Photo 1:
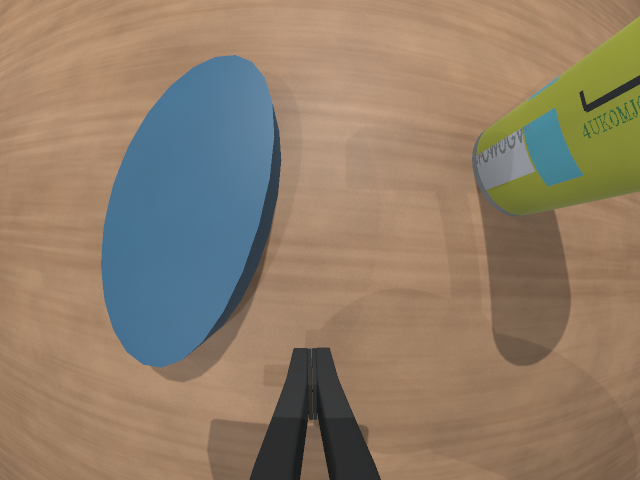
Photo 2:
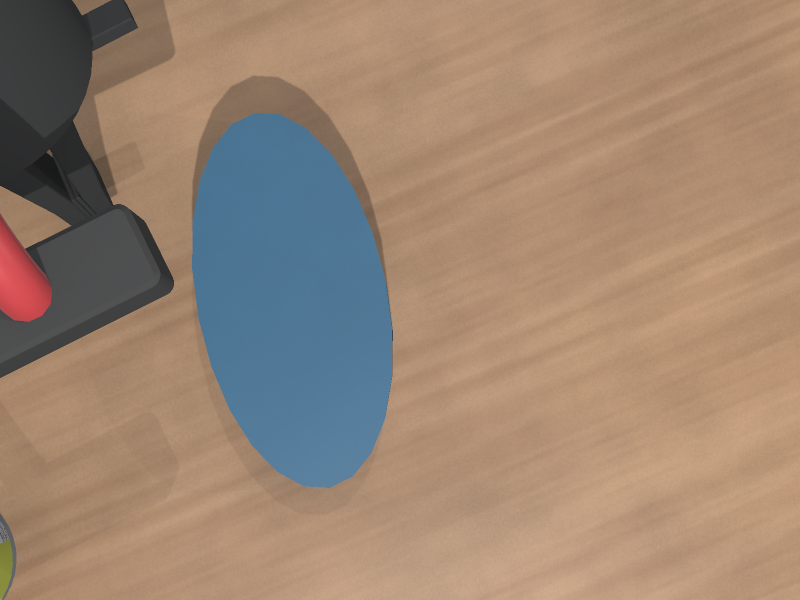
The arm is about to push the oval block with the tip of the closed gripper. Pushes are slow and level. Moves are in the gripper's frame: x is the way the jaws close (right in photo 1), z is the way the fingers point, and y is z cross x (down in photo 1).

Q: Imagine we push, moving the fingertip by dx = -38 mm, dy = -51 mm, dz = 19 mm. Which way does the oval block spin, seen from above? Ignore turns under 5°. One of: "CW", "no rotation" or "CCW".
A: no rotation
